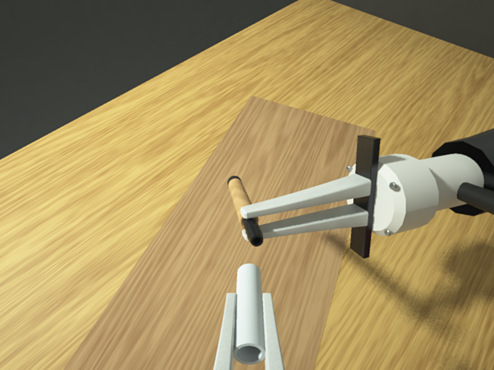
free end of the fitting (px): (257, 240)
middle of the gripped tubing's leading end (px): (249, 272)
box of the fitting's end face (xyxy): [250, 235, 263, 246]
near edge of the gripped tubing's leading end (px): (246, 263)
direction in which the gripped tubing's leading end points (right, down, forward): [0.01, -0.41, 0.91]
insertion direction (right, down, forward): [-0.16, -0.32, 0.94]
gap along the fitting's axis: 10 mm
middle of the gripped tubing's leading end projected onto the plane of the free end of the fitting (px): (246, 261)
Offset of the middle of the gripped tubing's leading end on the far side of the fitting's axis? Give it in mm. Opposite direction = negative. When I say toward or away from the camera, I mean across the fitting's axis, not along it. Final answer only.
+11
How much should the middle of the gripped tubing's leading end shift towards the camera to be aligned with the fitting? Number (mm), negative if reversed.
+11
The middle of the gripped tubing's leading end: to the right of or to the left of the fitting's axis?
left
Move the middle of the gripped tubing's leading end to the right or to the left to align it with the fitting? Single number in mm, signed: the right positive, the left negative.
+10
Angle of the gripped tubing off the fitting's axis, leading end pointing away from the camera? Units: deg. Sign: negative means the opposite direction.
-3
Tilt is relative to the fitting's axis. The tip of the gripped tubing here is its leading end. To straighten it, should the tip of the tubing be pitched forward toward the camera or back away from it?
The tip should be pitched back away from the camera.
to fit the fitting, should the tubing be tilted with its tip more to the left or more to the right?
left
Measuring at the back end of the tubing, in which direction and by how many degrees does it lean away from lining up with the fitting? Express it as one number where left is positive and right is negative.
+11°
